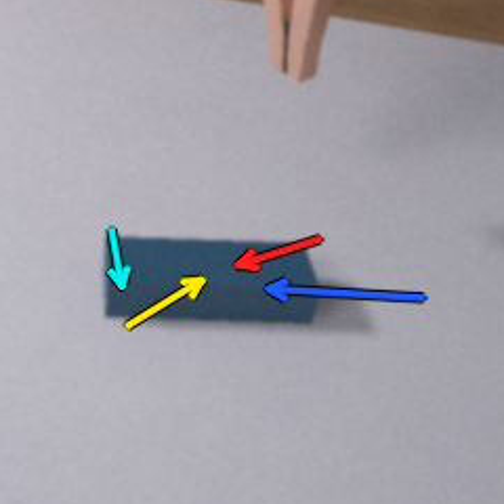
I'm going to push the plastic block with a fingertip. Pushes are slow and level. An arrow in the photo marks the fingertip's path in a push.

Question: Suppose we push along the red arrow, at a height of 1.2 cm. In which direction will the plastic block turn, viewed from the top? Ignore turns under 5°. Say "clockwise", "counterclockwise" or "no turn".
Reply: clockwise
